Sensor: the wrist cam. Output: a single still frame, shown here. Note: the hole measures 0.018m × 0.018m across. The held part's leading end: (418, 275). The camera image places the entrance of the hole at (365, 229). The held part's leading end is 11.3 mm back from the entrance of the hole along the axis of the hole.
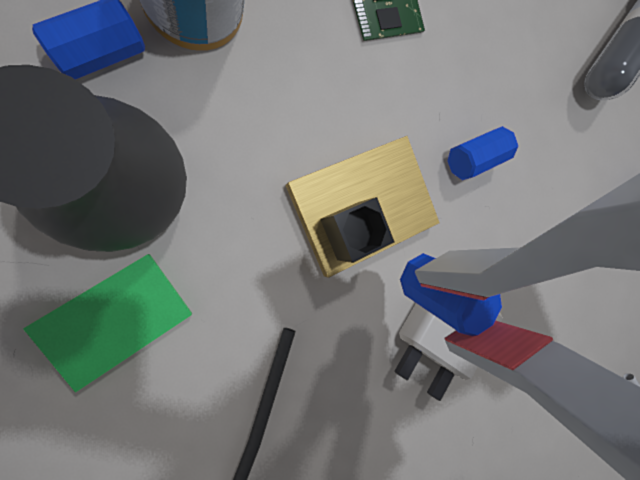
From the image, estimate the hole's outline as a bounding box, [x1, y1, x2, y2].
[343, 206, 385, 252]
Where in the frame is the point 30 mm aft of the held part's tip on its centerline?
(479, 309)
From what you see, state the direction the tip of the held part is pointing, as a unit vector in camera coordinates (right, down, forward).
[-0.38, -0.26, 0.89]
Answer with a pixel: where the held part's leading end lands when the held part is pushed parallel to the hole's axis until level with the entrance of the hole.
(403, 272)
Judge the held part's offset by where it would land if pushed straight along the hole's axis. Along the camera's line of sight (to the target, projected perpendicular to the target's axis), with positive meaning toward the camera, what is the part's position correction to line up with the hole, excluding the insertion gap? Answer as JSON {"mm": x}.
{"mm": 19}
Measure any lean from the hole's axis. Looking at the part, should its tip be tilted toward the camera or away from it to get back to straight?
away
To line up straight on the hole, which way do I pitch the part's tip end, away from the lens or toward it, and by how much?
Away from the lens, 8°
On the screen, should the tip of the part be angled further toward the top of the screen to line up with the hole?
No
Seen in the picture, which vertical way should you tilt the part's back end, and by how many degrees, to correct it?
Up, 15°
